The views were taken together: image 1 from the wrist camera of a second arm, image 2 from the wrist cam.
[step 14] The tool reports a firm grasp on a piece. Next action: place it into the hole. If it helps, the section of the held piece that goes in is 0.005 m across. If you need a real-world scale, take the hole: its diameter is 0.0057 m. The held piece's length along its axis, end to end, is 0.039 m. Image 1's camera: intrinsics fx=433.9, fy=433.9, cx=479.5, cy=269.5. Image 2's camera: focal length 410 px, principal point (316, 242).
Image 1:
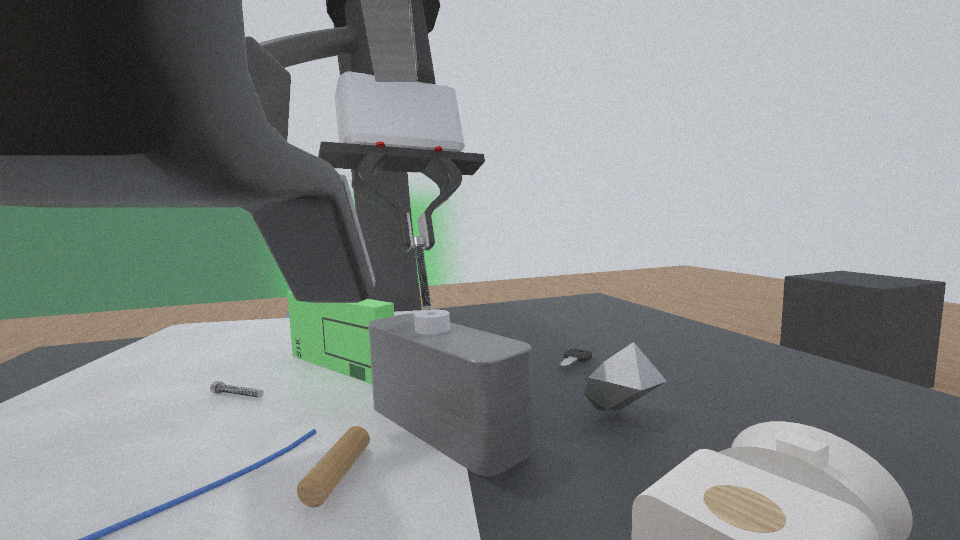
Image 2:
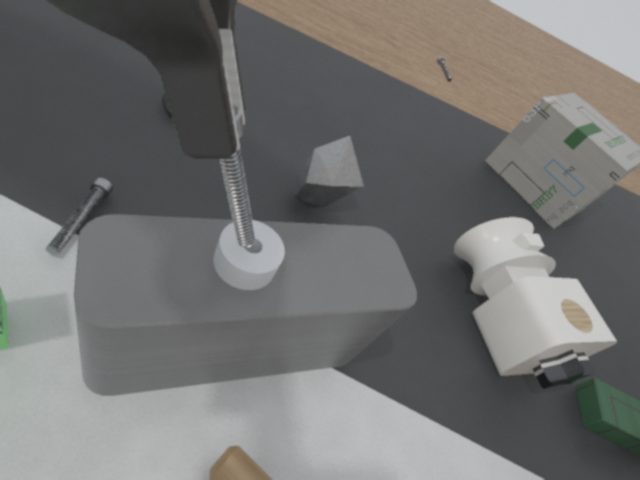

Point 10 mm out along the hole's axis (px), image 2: (262, 223)
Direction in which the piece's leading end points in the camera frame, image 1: [0.16, 0.96, -0.22]
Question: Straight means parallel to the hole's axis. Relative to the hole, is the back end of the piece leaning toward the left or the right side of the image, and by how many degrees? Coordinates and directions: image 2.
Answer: Toward the left side, 22 degrees
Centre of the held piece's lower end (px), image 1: (427, 307)
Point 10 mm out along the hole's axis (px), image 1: (431, 295)
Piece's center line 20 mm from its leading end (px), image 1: (422, 271)
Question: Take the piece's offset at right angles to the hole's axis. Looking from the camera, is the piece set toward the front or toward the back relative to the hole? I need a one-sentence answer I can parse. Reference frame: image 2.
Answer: It is set toward the front.
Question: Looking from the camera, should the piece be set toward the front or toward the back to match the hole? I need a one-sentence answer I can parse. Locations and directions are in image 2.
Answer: It should be set toward the back.
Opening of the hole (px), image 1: (431, 313)
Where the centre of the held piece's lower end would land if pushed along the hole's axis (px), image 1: (427, 313)
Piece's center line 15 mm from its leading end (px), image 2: (238, 201)
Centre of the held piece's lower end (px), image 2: (246, 241)
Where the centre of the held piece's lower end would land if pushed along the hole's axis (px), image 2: (244, 247)
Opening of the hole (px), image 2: (253, 245)
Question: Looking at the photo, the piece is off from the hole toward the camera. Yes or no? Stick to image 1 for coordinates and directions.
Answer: No
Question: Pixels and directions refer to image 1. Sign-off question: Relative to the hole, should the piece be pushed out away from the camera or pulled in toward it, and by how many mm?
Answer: In toward the camera, 1.7 mm
